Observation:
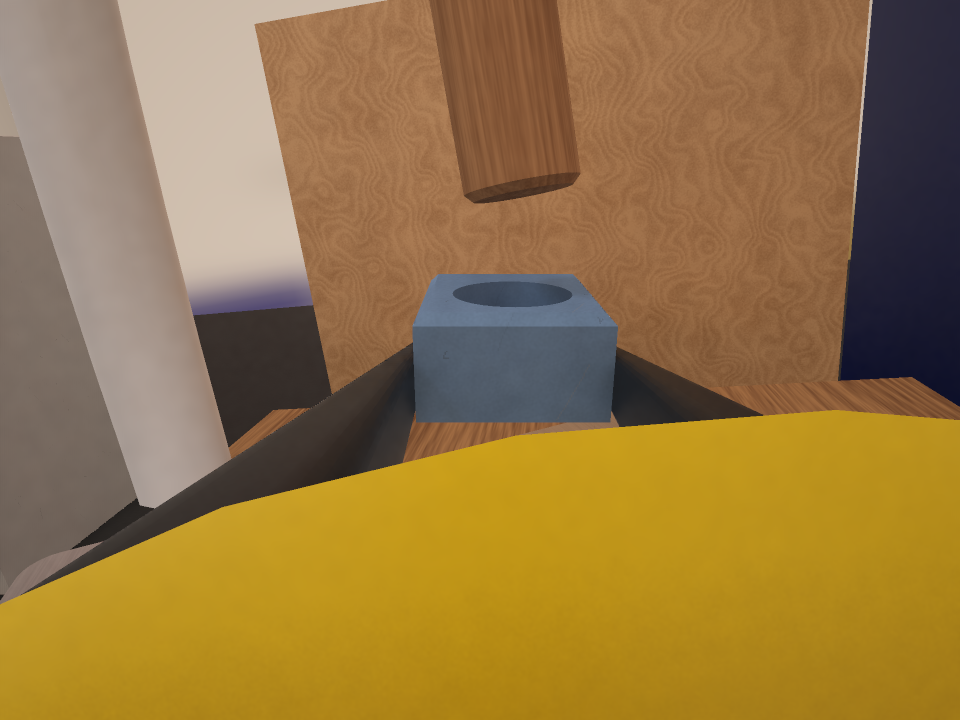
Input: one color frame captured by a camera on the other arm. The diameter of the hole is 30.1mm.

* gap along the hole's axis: 24.0 mm
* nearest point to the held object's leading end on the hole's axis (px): (514, 194)
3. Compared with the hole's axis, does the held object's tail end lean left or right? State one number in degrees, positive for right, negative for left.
-11
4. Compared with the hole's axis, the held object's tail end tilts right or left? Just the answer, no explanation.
left
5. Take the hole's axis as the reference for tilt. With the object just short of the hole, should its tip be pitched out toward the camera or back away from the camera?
Back away from the camera
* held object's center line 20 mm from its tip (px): (509, 107)
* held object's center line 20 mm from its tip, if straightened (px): (525, 103)
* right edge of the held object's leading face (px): (573, 184)
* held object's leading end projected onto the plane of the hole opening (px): (520, 291)
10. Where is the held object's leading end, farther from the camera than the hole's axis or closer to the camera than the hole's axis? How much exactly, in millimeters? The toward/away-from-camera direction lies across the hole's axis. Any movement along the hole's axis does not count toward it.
2.5 mm farther
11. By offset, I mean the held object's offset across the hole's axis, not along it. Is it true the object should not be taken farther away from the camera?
Yes
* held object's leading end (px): (523, 193)
